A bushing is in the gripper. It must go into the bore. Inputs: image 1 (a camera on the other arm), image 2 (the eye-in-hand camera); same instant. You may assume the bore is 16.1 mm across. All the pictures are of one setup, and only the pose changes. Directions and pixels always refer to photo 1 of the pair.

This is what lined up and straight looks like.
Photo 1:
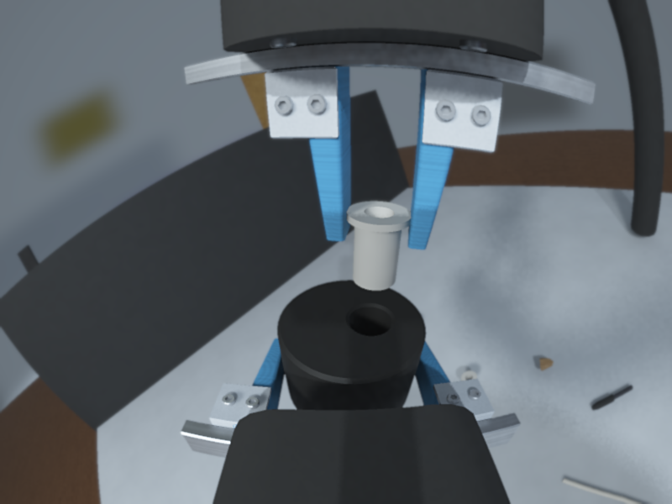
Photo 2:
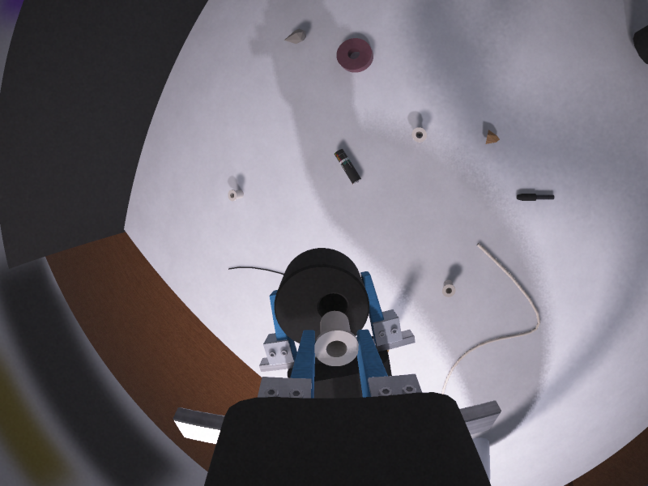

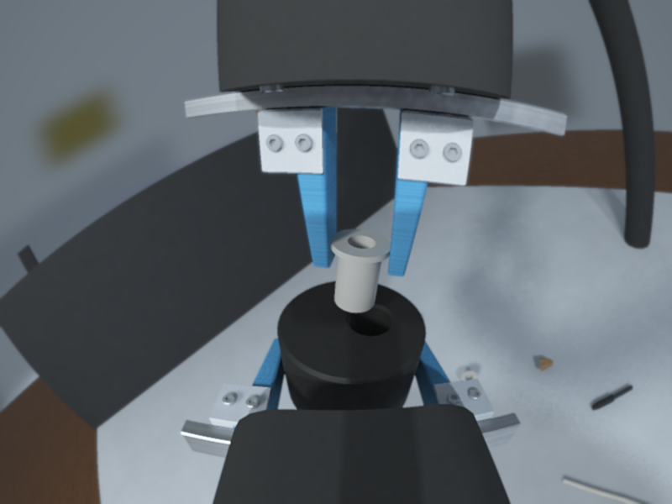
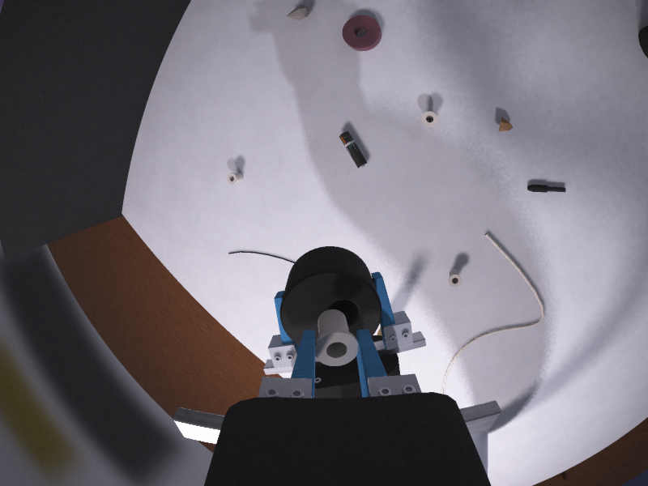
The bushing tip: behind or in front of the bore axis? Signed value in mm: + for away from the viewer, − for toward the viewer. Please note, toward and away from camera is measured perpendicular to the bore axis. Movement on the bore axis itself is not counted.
1.2

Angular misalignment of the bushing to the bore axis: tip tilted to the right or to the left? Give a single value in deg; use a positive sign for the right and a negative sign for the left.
-4

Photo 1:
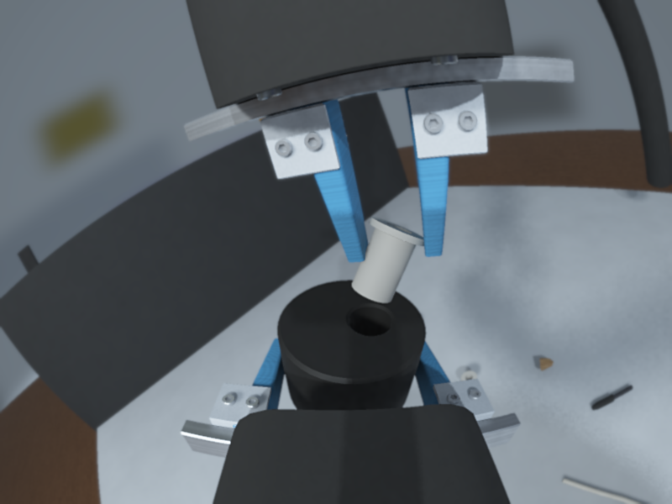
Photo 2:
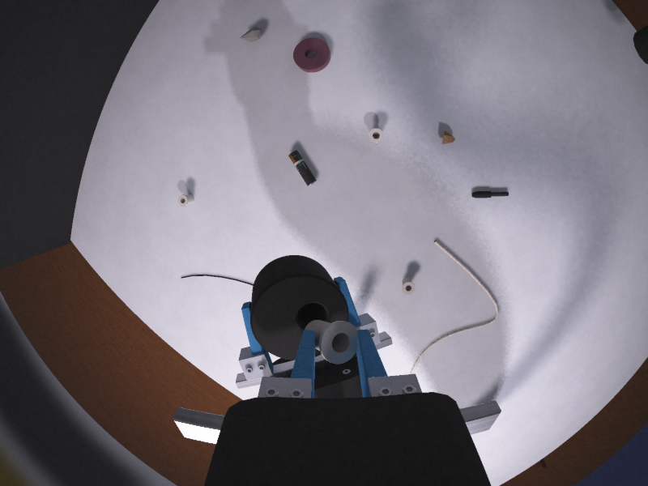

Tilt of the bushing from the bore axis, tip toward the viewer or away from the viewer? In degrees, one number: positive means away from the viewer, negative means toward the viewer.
-17

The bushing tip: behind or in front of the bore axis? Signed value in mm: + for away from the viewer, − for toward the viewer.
-2.1

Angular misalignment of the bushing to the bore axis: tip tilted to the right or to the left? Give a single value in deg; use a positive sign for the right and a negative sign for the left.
-18

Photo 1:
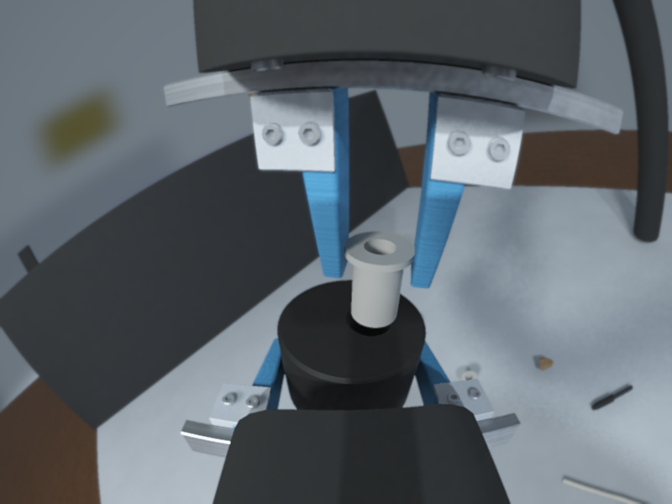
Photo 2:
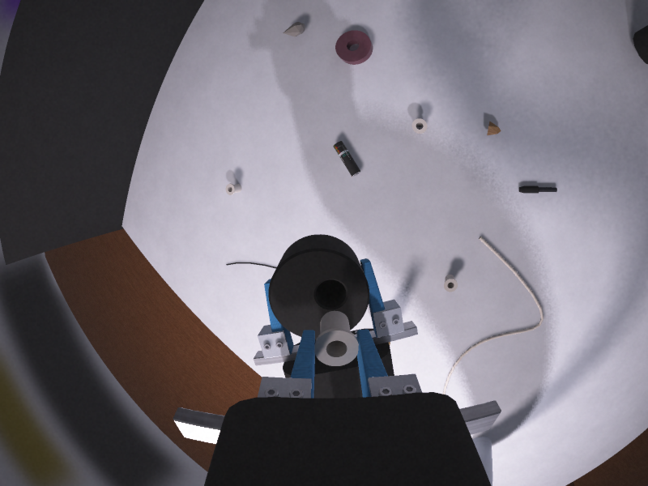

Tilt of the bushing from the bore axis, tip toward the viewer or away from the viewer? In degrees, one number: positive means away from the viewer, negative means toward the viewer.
0

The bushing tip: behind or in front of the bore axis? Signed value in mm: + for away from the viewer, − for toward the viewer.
-10.3

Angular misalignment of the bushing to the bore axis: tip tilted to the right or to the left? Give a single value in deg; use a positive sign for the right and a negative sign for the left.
0
